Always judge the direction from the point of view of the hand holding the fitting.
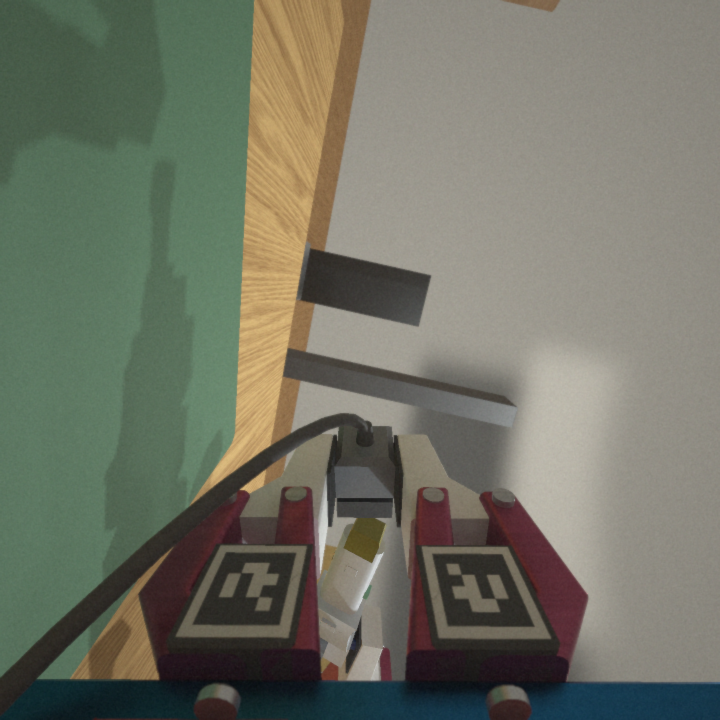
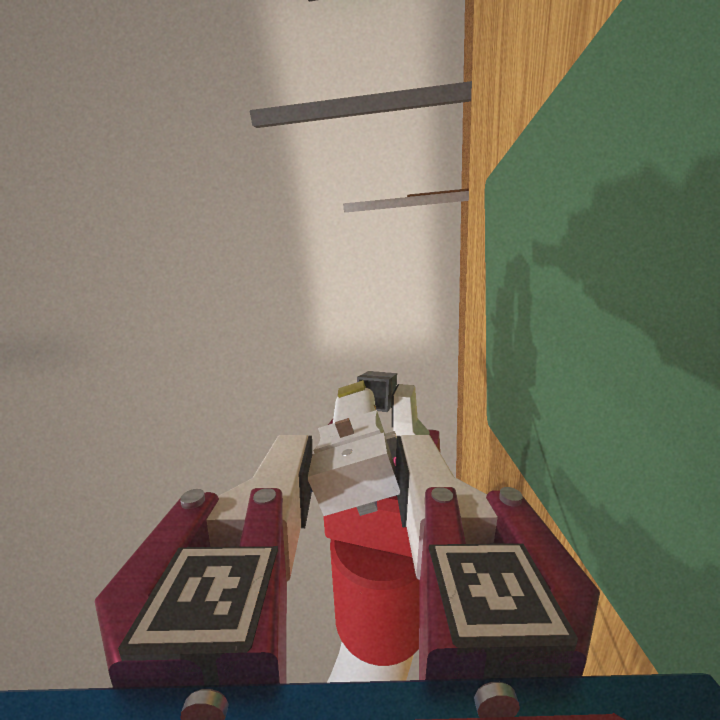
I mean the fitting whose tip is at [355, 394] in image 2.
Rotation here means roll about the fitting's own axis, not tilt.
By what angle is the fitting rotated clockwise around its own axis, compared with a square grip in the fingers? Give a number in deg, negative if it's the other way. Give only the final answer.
-19
